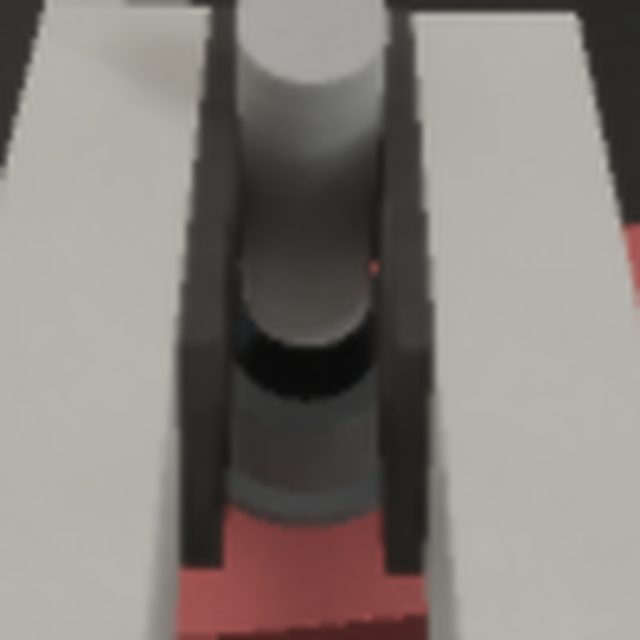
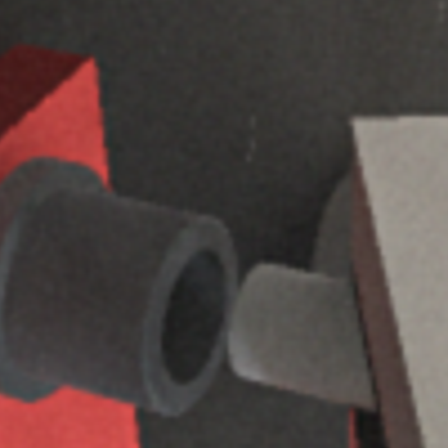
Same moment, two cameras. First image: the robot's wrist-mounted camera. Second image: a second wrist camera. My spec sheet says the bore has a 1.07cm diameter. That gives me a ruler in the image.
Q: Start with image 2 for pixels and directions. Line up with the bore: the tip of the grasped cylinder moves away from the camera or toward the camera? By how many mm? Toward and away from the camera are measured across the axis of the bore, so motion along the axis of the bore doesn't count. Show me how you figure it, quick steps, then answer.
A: Image 2: tip at (254, 319), bore at (195, 316)
Image 1: tip at (306, 292), bore at (305, 337)
Let g be the gap along the axis, d the offset away from image 2's camera, and s the offset downward in image 2
s ≈ -0.8 mm
In image 2 it looks 4.6 mm out along the axis: 0.9 g + 0.43 d = 4.6
In image 1 it looks 3.4 mm out along the axis: 0.41 g + 0.78 d - 0.46 s = 3.4
Solving: g = 4.3 mm, d = 1.6 mm
Answer: toward, 1.6 mm

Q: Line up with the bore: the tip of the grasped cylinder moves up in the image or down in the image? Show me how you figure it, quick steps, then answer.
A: Tip at (254, 319), bore at (195, 316)
Gap along the axis ≈ 4.4 mm
Pushed straight in, it lands at (205, 307)
Its miss has a component of 11.0 px up in the image
Scale that way ≈ 13.03 px/mm
Offset = 11.0 / 13.03 = 0.8 mm
Answer: down

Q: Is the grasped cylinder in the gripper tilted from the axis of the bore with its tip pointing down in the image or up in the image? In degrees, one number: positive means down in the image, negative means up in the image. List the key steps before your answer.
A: Tip at (254, 319)
10 mm back along its center line: (372, 348)
If it were straight, that would be at (372, 348)
The difference has a component of 0.0 px down in the image
At about 13.56 px/mm, that's 0.0 / 13.56 = 0.0 mm
Its back end leans asin(0.0 / 10) = 0° that way
Answer: 0

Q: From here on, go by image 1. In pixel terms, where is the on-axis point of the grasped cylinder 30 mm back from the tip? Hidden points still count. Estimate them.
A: (309, 90)

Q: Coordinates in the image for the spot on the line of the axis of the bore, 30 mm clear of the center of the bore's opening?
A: (308, 147)

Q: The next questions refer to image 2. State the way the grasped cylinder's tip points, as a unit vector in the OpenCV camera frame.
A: [-0.87, -0.09, 0.48]

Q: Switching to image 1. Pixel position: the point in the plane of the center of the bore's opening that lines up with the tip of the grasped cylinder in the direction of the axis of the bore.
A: (306, 317)
